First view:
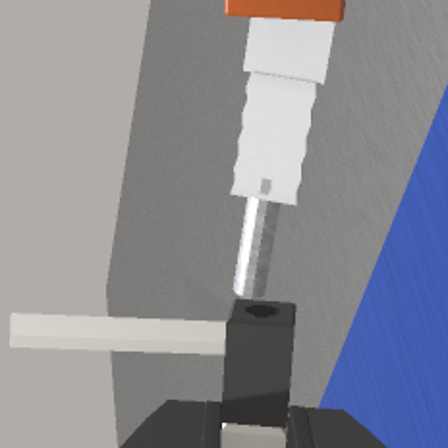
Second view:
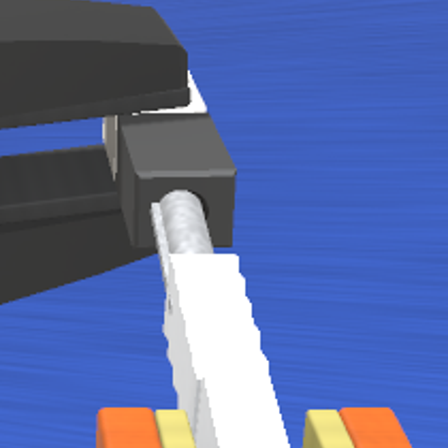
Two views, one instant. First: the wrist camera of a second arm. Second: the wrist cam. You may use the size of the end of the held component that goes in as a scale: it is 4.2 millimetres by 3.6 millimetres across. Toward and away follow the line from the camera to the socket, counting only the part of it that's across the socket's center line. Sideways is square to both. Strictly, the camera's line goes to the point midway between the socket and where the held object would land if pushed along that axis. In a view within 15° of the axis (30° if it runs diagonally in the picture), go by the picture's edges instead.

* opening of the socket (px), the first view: [262, 310]
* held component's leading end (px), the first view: [248, 292]
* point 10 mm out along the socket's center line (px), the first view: [268, 223]
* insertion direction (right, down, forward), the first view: [-0.05, 0.94, 0.34]
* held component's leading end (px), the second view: [179, 207]
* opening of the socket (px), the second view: [184, 211]
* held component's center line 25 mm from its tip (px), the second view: [231, 429]
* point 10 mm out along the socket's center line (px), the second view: [208, 274]
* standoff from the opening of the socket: 2.2 mm
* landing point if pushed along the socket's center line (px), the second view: [174, 195]
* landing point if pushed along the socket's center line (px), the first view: [247, 311]

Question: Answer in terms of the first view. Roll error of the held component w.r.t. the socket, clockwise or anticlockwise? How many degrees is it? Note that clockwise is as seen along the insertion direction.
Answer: clockwise, 1°

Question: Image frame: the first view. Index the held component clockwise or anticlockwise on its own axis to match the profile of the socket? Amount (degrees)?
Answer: anticlockwise, 1°

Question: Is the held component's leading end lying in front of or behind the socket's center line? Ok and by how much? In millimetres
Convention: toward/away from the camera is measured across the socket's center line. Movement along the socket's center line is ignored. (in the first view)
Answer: in front, 0.9 mm

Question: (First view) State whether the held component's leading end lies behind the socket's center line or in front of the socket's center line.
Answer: in front

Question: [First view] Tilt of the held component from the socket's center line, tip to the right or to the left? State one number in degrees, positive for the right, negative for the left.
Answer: -6

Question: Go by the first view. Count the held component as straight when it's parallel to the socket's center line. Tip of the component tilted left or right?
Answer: Left

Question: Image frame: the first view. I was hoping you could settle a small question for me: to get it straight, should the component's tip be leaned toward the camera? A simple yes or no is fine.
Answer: Yes

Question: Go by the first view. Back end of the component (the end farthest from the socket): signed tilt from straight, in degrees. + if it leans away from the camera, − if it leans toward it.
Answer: -2°

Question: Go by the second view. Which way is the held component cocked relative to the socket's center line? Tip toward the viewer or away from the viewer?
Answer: toward

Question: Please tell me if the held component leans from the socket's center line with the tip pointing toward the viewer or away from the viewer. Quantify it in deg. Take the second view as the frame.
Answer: toward, 5°
